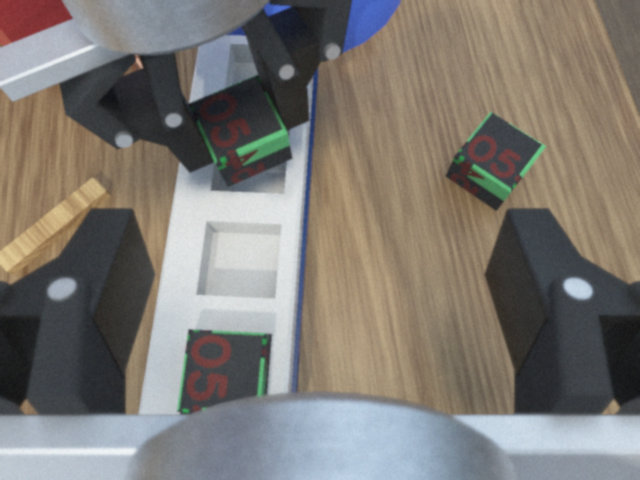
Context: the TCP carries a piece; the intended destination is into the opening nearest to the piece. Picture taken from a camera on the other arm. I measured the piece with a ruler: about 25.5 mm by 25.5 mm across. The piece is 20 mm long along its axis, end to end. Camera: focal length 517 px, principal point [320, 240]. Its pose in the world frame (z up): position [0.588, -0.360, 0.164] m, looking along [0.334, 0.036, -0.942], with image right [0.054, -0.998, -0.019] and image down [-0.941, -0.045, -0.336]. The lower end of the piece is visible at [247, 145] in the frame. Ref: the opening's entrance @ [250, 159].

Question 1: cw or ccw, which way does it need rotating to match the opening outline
cw
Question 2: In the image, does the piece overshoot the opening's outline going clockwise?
No.
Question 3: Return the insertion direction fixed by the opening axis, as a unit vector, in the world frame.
[0.00, 0.00, -1.00]
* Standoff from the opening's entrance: 7.0 mm
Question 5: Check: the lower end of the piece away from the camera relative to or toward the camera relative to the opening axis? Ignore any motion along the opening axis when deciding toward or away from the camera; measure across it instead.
Away
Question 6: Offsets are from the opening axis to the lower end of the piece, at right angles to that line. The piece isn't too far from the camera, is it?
Yes, it is.
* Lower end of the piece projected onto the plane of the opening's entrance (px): [250, 155]
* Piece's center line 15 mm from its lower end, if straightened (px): [240, 123]
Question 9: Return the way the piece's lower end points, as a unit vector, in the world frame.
[0.03, -0.02, -1.00]
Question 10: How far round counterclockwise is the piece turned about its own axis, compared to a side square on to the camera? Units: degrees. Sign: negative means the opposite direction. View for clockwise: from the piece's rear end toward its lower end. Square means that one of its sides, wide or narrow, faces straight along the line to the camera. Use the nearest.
4
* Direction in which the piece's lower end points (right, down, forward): [0.04, 0.31, 0.95]
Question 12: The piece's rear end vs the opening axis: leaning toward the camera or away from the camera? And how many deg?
Toward, 1°
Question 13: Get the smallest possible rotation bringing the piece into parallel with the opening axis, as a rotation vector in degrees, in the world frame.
[1, 2, 0]
